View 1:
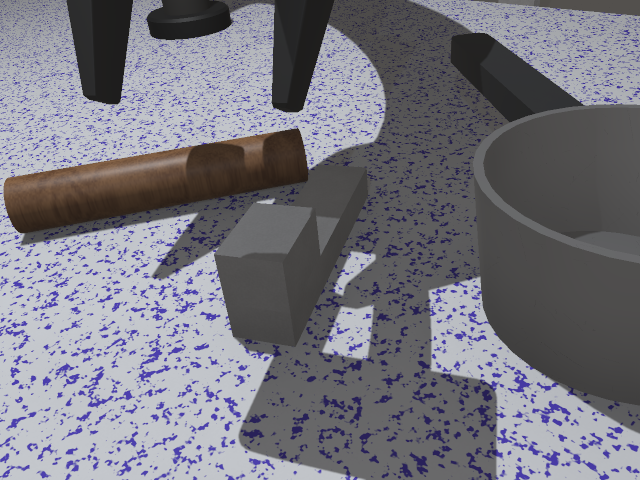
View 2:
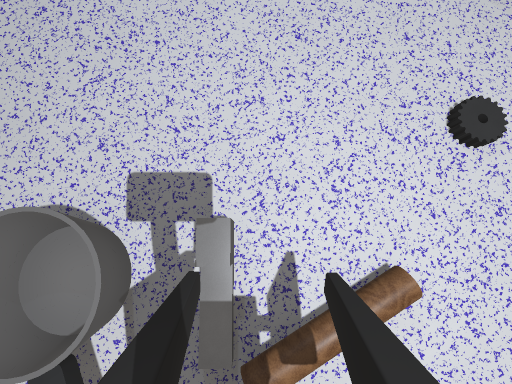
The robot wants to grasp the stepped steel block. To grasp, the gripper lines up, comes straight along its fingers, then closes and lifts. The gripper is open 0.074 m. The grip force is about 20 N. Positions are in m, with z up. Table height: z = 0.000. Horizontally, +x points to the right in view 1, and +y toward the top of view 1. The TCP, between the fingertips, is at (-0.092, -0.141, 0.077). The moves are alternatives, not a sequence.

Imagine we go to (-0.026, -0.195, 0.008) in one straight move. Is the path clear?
No.

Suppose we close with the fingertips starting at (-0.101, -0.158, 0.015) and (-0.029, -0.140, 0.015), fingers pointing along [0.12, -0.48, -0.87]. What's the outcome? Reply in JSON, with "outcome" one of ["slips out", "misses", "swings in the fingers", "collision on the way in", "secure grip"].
{"outcome": "slips out"}

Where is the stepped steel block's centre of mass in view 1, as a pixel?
(298, 244)
